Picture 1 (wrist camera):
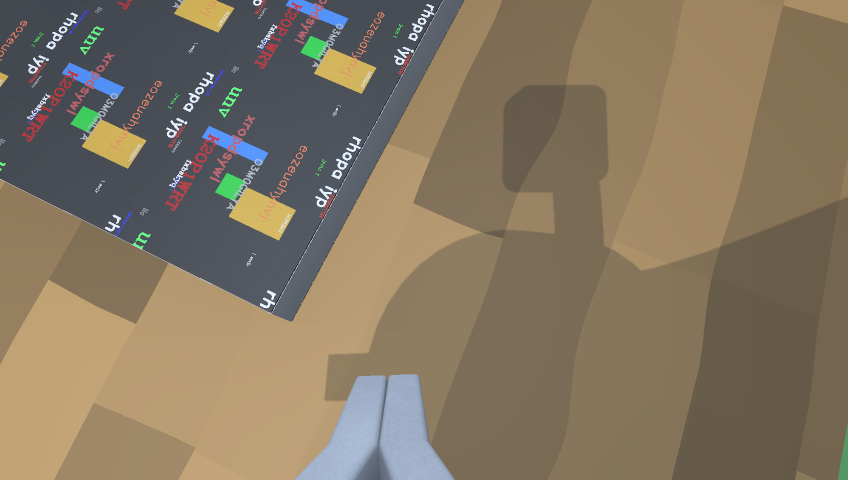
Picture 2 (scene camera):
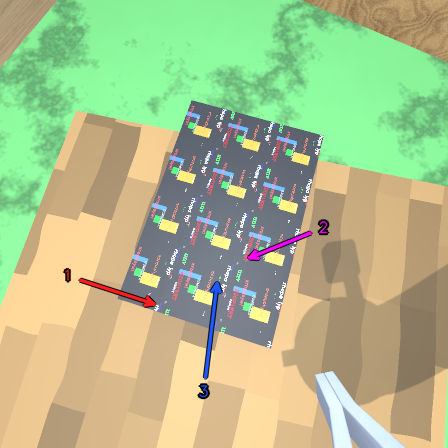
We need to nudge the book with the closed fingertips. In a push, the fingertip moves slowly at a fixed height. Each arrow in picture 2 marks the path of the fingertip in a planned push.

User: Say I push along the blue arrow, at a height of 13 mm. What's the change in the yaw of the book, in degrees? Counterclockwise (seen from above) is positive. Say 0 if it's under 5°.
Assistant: 0
